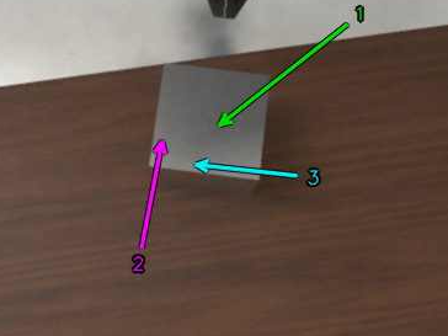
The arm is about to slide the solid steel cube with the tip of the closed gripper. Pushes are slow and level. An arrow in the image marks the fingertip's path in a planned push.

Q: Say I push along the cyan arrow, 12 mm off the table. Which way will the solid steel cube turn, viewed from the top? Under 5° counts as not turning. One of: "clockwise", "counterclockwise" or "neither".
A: clockwise
